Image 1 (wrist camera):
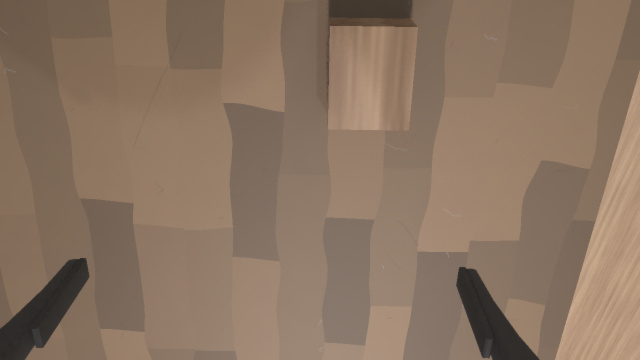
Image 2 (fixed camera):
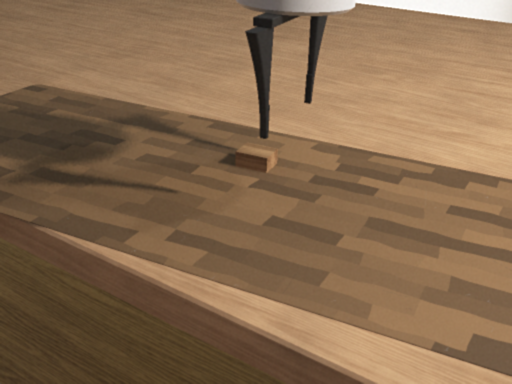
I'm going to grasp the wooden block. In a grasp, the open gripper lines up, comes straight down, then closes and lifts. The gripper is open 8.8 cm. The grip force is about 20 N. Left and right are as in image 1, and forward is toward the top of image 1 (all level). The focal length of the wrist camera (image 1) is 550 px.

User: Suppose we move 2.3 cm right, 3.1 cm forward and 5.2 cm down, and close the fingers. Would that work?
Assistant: Yes.

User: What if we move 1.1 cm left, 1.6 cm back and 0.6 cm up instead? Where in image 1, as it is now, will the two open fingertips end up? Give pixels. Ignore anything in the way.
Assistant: (44, 337) and (408, 346)

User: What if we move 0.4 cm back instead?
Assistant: (91, 282) and (455, 290)

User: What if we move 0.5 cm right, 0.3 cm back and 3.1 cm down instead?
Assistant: (147, 214) and (448, 221)

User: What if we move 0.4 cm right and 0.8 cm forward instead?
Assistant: (98, 237) and (477, 246)

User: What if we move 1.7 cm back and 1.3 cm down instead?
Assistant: (118, 292) and (439, 299)

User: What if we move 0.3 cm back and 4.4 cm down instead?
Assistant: (144, 193) and (425, 199)
